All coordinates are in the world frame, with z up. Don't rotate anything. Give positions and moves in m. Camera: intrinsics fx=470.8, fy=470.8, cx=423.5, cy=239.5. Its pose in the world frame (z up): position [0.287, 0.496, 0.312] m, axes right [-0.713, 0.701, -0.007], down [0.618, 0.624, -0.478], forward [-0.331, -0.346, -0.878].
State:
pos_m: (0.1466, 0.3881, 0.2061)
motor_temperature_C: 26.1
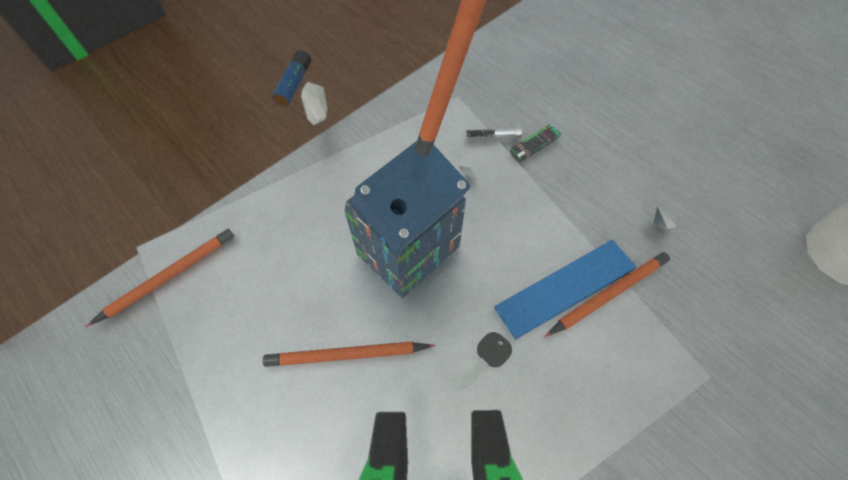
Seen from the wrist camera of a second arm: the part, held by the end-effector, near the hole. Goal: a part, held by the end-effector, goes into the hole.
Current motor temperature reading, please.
26.1 C

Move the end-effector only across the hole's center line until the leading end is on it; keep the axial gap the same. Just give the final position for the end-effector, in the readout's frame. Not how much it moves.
(0.1626, 0.3967, 0.2033)
